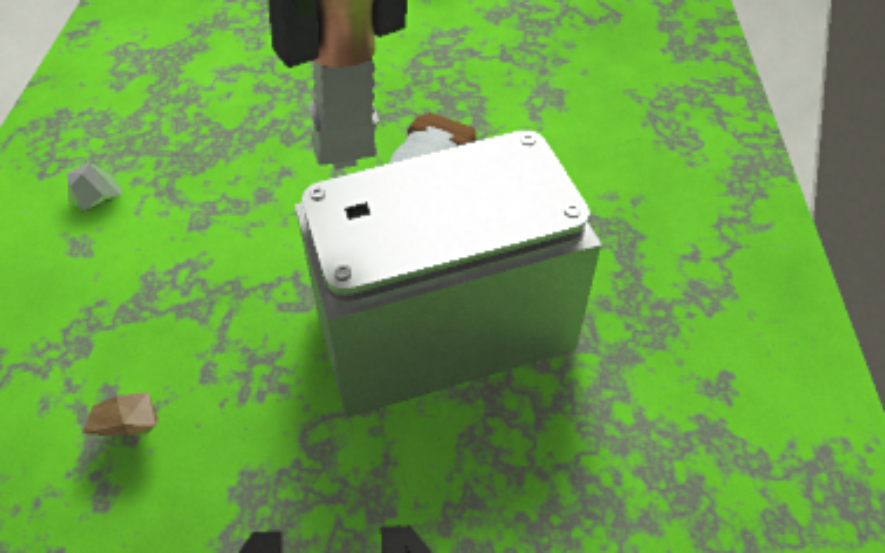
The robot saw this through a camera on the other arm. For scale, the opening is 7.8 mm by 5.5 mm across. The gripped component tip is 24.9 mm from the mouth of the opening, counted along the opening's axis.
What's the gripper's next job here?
Swing the gripped component's top 5 deg to the left, pivoting on its bottom. Move the gripped component 2 mm to the right and 2 mm further from the camera. Then slide it straight in.

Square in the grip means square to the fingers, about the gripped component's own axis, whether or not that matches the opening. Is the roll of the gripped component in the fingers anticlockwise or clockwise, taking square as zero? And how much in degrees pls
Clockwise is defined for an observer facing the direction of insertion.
Hard to tell from this view: probably between 39 deg clockwise and 6 deg clockwise. A closer look or another angle would help.

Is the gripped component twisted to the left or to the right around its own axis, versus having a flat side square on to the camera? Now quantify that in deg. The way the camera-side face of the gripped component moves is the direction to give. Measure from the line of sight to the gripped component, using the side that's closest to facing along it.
Hard to tell from this view: probably between 6 deg right and 40 deg right. I'd look again from closer, or from another side.
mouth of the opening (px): (357,211)
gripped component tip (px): (344,162)
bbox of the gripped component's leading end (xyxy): [330, 155, 357, 170]
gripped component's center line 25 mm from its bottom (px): (343,99)
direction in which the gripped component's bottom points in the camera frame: [-0.01, 0.71, 0.70]
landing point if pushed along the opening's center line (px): (351,216)
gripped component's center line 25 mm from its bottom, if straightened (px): (336,100)
